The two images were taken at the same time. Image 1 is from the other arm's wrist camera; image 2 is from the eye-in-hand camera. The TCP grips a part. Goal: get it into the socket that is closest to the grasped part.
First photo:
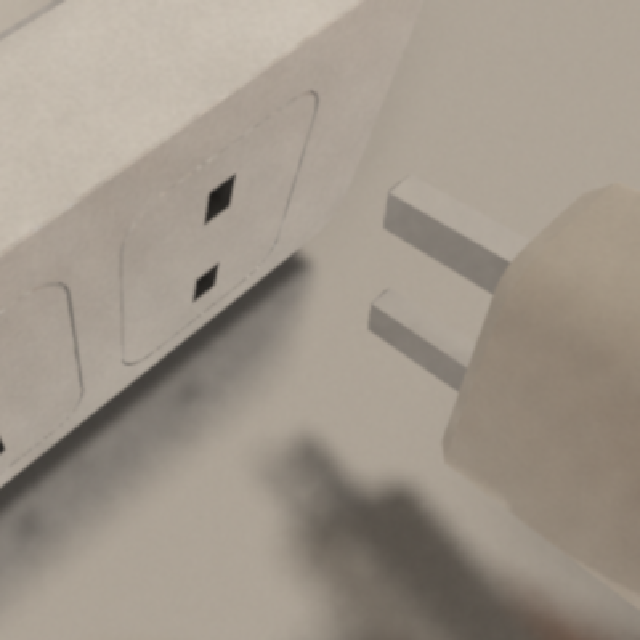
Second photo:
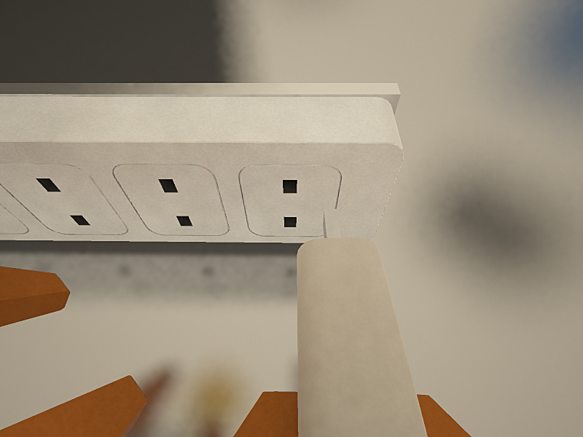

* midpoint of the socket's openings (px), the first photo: [212, 244]
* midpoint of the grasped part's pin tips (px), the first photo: [384, 258]
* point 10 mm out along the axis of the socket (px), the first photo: [259, 289]
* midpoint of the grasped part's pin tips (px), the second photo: [327, 240]
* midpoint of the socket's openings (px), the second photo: [290, 205]
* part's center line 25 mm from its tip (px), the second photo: [334, 306]
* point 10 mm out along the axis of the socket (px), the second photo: [289, 227]
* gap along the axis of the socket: 20 mm
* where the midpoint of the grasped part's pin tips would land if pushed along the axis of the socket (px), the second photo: [324, 194]
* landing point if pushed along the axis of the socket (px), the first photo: [280, 169]
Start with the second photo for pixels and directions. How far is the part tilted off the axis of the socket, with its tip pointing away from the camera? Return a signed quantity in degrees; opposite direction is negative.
13
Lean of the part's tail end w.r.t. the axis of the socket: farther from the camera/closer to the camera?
closer
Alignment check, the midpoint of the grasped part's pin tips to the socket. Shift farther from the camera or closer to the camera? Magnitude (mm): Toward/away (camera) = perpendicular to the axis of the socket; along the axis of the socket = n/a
6 mm farther
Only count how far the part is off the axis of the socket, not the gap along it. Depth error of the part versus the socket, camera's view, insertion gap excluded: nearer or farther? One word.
nearer
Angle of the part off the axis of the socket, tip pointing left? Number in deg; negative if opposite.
1
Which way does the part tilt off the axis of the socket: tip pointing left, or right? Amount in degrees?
1° left
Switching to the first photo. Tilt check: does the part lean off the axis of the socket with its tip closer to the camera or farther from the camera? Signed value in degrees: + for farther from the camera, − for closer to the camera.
11
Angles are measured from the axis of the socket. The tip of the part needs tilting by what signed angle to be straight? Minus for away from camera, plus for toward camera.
+11°
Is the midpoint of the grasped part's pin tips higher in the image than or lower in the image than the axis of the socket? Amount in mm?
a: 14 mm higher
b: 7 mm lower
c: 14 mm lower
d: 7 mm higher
a
